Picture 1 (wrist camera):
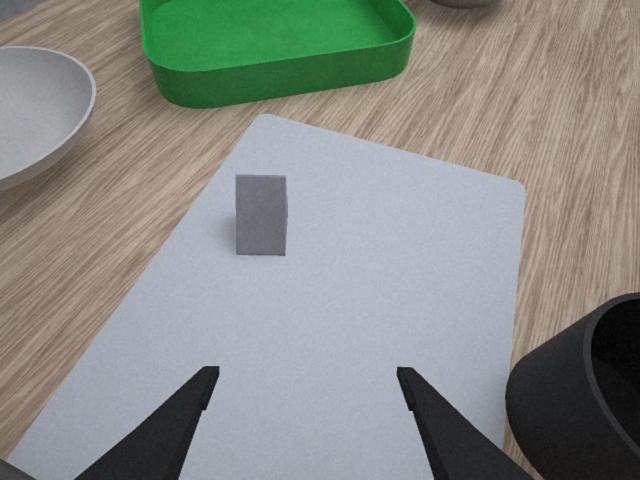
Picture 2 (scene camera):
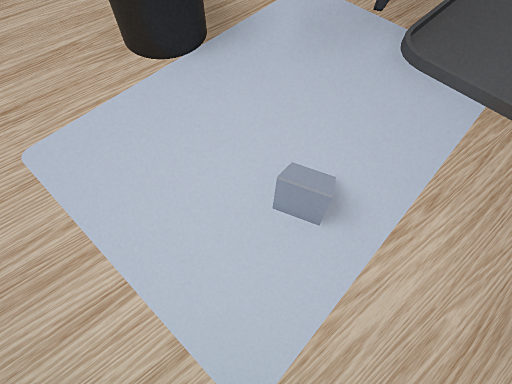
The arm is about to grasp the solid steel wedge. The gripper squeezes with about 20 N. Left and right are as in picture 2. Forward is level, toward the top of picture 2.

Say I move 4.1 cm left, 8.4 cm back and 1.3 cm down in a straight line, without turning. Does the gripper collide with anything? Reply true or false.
false
